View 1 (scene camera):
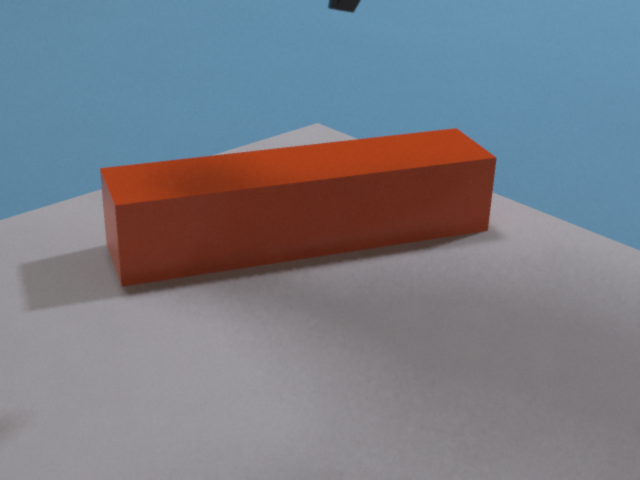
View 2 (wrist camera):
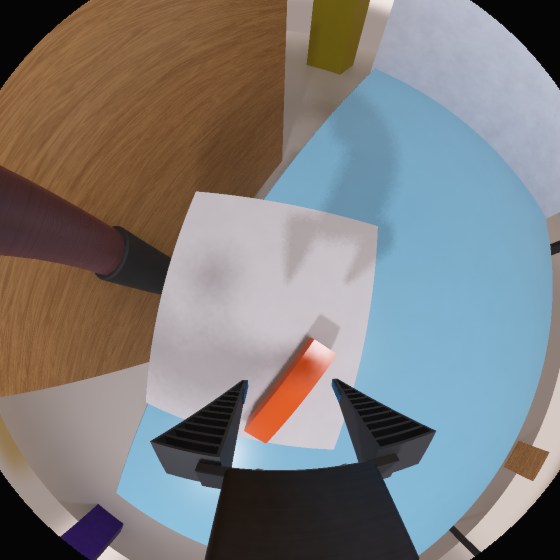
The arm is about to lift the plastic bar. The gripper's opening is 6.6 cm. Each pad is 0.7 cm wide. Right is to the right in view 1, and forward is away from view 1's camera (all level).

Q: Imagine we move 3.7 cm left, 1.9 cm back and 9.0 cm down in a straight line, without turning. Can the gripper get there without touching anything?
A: Yes
